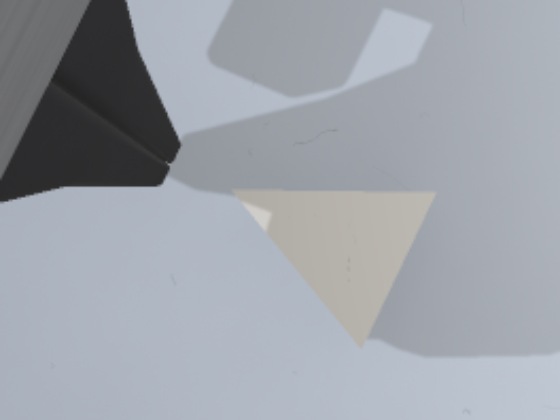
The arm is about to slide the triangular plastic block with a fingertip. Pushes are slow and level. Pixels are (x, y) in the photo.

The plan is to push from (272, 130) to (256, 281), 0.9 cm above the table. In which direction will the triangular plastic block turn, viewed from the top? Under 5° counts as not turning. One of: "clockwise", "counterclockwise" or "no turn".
counterclockwise
